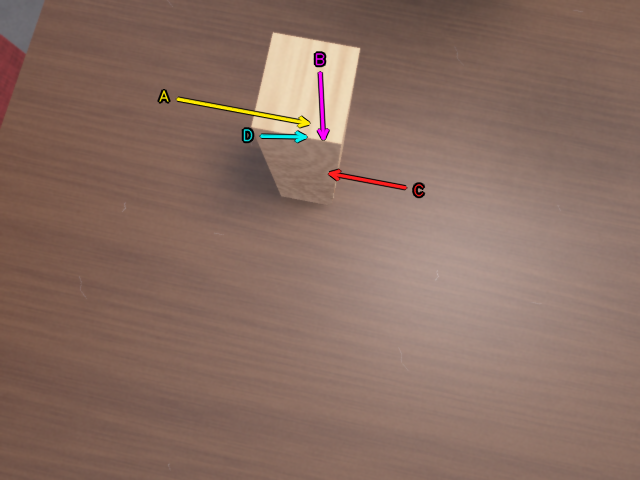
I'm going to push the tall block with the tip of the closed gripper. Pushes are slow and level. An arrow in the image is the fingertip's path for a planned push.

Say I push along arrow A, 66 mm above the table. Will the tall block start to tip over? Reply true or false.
true
